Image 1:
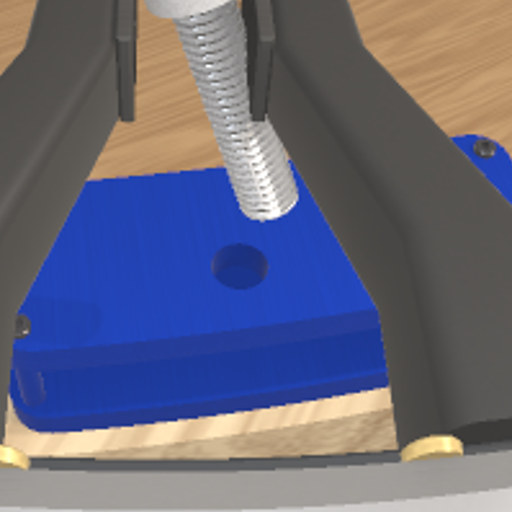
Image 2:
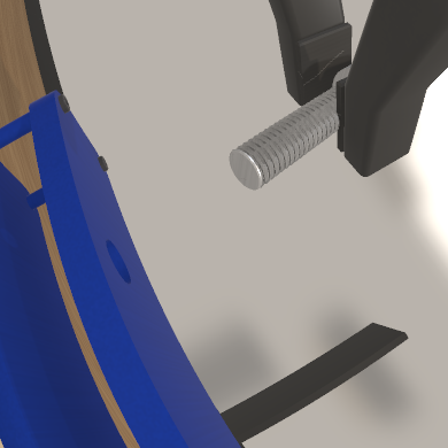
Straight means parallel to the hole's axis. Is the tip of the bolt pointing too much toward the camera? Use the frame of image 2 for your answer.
Yes

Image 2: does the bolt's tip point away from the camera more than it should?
no

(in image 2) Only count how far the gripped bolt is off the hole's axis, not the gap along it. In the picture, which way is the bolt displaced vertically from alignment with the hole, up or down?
Up

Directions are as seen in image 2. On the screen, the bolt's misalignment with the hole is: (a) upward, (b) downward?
(a) upward

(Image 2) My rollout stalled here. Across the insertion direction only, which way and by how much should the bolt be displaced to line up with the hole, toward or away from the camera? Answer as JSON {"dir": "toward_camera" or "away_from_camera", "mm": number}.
{"dir": "away_from_camera", "mm": 11}

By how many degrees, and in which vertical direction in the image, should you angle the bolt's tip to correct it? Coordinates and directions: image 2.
8° up

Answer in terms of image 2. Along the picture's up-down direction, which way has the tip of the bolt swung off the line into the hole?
Downward
